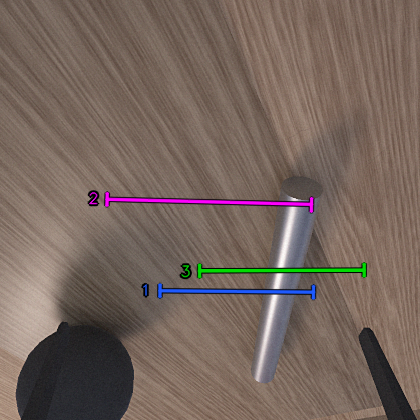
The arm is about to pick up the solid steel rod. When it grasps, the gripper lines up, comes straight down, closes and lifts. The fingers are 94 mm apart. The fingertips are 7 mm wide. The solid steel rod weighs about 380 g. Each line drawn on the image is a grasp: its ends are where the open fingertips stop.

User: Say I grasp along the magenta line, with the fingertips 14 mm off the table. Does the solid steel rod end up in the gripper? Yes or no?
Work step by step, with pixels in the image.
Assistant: Open fingertips: [107, 199] and [311, 204]
Way in: a finger hits the solid steel rod at [311, 213].
Answer: No
